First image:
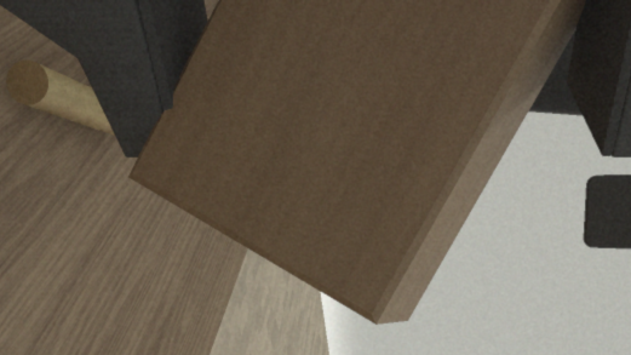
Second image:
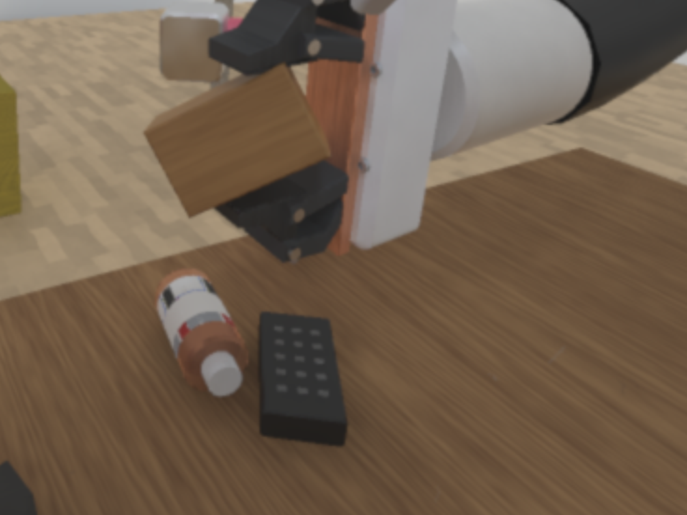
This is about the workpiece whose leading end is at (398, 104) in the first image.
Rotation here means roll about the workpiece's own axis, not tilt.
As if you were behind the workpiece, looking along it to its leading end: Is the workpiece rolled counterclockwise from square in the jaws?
no
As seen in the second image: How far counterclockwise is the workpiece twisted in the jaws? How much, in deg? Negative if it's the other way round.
30
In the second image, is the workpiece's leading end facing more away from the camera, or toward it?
toward
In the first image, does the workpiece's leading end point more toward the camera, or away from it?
away
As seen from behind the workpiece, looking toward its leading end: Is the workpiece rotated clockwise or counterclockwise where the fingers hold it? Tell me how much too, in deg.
30° clockwise
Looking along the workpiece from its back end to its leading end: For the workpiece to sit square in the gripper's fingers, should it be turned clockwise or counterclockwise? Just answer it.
counterclockwise
